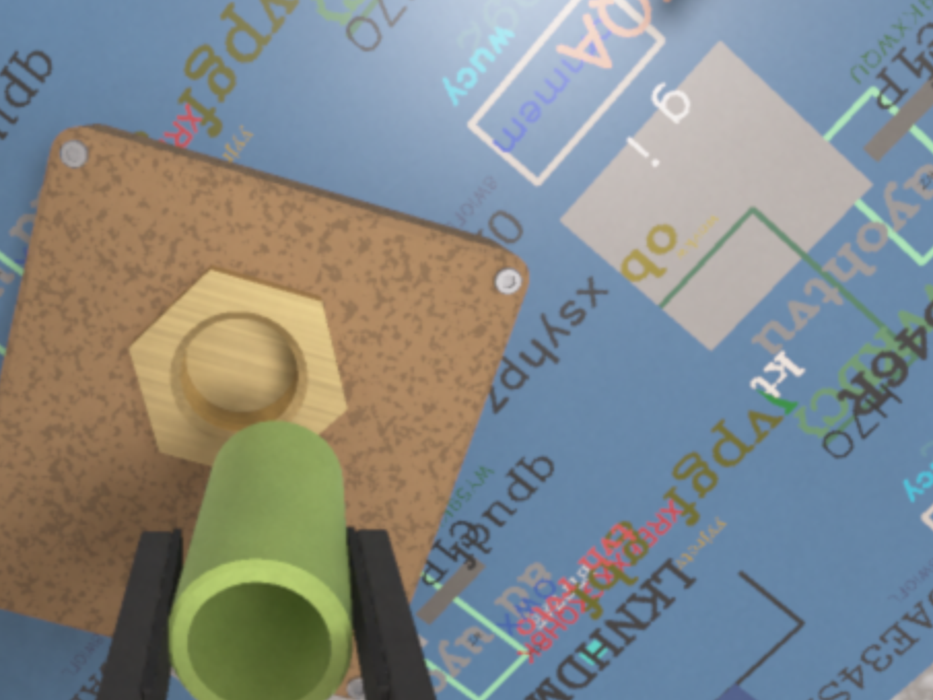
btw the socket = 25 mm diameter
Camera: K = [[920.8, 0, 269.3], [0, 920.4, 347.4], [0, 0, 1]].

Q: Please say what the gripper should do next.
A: Swing the grasped tube's back end 2° to the right, pivoting on its leading end. Move the grasped tube 9 mm to the left and 12 mm toward the viewer. Then push it straight in.
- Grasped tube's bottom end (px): [276, 483]
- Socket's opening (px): [238, 378]
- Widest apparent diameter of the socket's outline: 119 px
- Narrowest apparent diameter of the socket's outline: 113 px
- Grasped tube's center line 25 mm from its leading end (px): [269, 546]
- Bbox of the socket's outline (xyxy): [179, 321, 298, 434]
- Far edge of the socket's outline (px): [235, 434]
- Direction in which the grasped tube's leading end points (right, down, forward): [0.05, -0.26, 0.96]
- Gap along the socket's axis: 25 mm
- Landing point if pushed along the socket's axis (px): [277, 434]
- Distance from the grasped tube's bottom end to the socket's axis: 15 mm
